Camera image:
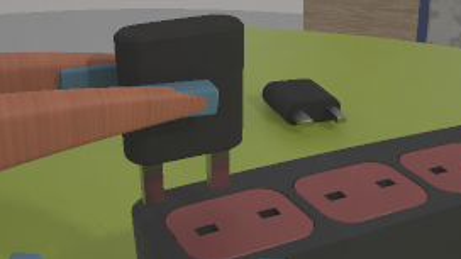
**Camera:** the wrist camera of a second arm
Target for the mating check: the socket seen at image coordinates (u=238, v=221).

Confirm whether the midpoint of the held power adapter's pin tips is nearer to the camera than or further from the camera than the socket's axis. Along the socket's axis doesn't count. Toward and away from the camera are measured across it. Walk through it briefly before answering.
Tip at (186, 194), socket at (238, 221)
Gap along the axis ≈ 7.2 mm
Pushed straight in, it lands at (187, 213)
Its miss has a component of 10.0 px further from the camera
Scale that way ≈ 1.61 px/mm
Offset = 10.0 / 1.61 = 6.2 mm
=> Further

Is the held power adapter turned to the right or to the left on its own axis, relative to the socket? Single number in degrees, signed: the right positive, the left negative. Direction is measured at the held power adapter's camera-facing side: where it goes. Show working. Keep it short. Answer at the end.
Across its tip, its midline runs from (143, 203) to (226, 185)
Matched to the socket, that would run from (144, 204) to (226, 184)
So it's rolled about 2° to the left
=> -2

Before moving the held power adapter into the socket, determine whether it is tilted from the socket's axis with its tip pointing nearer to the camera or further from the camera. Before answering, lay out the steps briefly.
Tip at (186, 194)
50 mm back along its center line: (180, 44)
If it were straight, that would be at (176, 42)
The difference has a component of 1.9 px nearer to the camera
At about 0.91 px/mm, that's 1.9 / 0.91 = 2.1 mm
Its upper end leans asin(2.1 / 50) = 2° that way, so its tip points further from the camera
=> Further

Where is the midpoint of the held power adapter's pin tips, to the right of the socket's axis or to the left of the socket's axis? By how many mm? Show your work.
Tip at (186, 194), socket at (238, 221)
Gap along the axis ≈ 7.2 mm
Pushed straight in, it lands at (187, 213)
Its miss has a component of 50.9 px to the left
Scale that way ≈ 3.11 px/mm
Offset = 50.9 / 3.11 = 16.4 mm
=> Left, 16.4 mm

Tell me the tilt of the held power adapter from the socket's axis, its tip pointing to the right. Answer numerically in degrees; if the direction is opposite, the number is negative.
-1

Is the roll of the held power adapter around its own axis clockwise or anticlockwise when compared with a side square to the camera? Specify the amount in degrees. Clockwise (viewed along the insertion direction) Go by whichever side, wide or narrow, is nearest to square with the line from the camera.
Anticlockwise, 19°
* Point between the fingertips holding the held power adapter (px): (197, 81)
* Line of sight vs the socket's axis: 58°
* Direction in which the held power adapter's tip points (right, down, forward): [0.01, 0.76, 0.65]
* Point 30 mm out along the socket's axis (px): (237, 134)
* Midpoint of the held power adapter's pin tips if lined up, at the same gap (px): (238, 201)
